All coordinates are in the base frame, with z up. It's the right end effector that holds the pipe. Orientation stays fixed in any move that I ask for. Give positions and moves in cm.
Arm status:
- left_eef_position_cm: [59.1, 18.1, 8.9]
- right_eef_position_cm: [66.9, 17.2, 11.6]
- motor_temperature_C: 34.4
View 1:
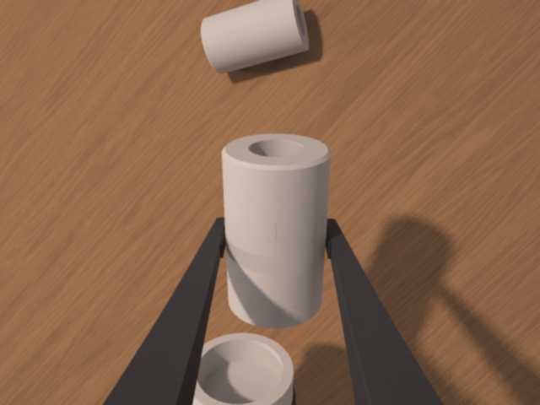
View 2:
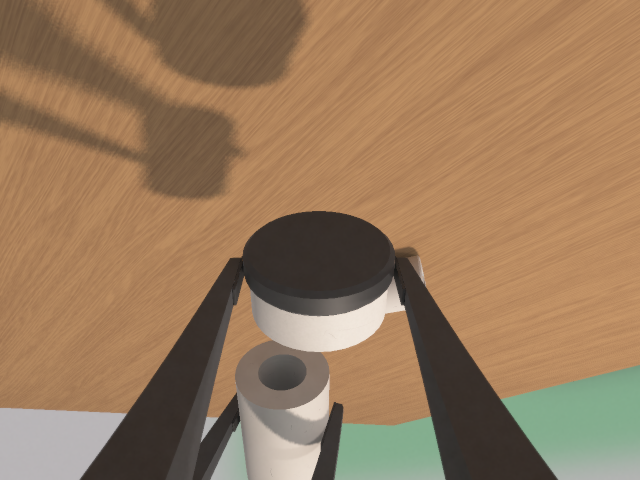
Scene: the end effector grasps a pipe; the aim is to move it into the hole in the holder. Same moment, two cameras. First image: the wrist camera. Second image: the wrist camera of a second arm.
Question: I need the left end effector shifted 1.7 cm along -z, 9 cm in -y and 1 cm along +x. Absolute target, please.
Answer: [60.1, 9.1, 7.2]

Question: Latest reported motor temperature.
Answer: 34.4 C
